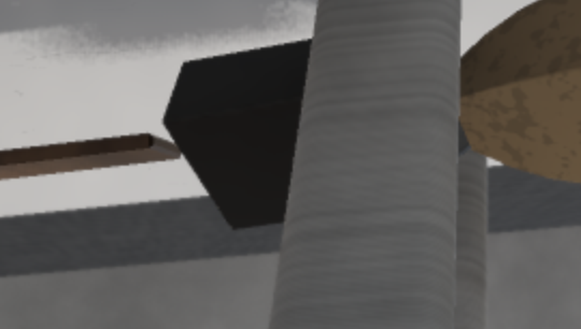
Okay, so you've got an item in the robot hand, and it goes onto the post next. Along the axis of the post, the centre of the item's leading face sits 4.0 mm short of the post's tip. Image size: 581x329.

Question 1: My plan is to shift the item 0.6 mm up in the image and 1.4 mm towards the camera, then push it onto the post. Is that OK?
Not yet. That move goes the wrong way. Tilt the item's tail end 2 degrees down in the image and 10 degrees away from the camera, pivoting on its leading end. Twist it 38 degrees counterclockwise, as seen from its tail end. Move the item 0.6 mm up in the image and 1.4 mm away from the camera. Then guide it straight on.
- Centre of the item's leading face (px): (206, 147)
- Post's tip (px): (167, 145)
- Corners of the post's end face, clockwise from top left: (151, 132), (182, 144), (183, 158), (152, 147)
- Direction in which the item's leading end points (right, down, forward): [-0.96, 0.15, 0.25]
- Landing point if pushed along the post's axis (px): (163, 152)
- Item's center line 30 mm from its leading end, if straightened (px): (541, 108)
